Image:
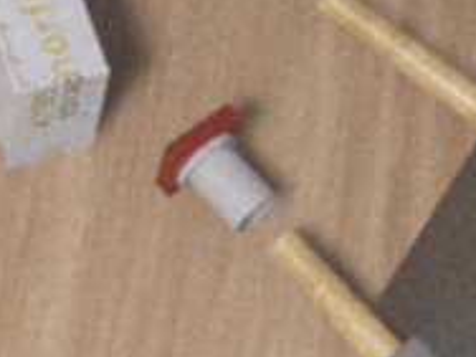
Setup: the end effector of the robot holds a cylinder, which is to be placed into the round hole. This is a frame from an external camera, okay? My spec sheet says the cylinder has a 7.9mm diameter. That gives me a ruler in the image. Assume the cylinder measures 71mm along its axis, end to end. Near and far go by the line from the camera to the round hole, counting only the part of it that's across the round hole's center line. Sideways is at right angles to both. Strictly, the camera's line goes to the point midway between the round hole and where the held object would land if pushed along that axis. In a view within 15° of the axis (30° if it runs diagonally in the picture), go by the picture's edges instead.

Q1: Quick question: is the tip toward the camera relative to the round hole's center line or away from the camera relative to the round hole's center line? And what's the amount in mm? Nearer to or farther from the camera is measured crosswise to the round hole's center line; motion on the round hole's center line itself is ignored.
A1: Can't tell exactly from this view: somewhere between 4.0 mm toward and 7.0 mm away. I'd look again from closer, or from another side.
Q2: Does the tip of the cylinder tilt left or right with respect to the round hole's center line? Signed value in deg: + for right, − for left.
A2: 0
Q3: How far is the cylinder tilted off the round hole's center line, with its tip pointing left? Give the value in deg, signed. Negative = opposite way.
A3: 0
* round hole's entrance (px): (256, 214)
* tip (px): (281, 241)
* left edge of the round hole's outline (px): (242, 226)
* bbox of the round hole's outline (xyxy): [242, 201, 270, 227]
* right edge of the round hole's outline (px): (270, 201)
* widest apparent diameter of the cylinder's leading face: 37 px
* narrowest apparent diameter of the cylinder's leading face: 7 px
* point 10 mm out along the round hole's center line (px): (286, 247)
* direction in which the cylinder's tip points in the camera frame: [-0.60, -0.74, 0.31]
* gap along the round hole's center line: 8.2 mm
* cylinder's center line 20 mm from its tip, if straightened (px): (343, 308)
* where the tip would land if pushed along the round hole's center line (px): (256, 214)
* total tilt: 0°
